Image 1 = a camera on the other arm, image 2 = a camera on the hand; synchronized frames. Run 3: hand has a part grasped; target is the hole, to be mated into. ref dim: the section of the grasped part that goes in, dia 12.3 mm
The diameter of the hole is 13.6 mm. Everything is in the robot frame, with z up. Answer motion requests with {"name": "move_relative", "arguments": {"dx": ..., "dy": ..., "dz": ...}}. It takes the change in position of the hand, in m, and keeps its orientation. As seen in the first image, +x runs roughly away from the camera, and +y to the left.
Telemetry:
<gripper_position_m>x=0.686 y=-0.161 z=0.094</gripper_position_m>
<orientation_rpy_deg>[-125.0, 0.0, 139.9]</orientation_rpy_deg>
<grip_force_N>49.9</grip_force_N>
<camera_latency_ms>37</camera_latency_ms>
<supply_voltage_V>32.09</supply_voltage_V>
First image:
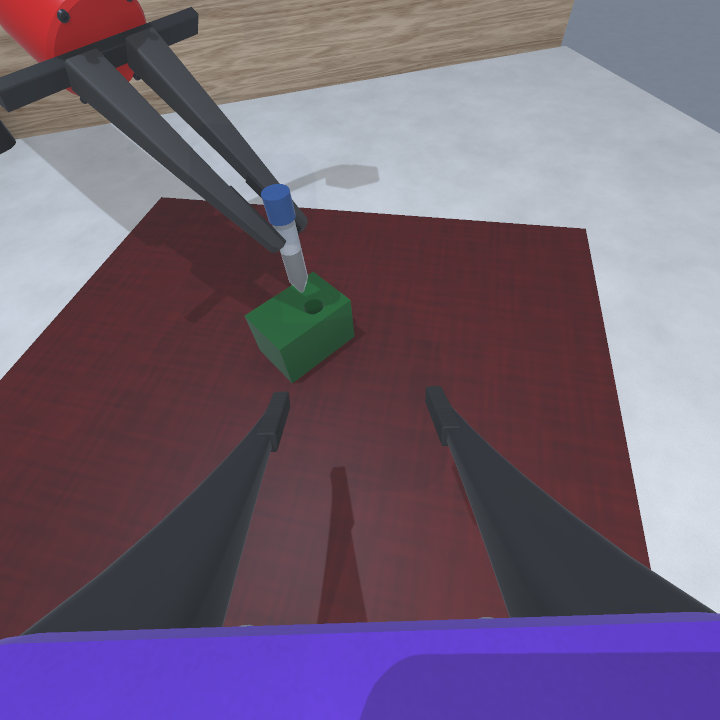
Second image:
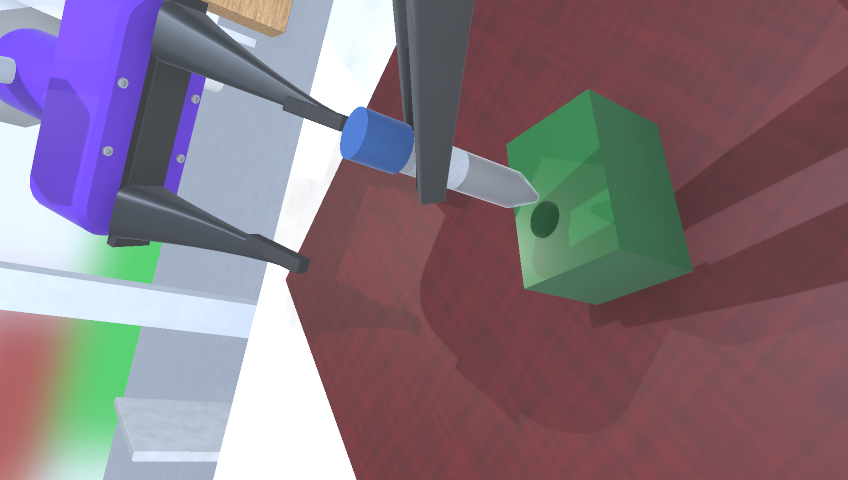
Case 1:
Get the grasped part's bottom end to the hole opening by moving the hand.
{"name": "move_relative", "arguments": {"dx": -0.005, "dy": -0.006, "dz": -0.011}}
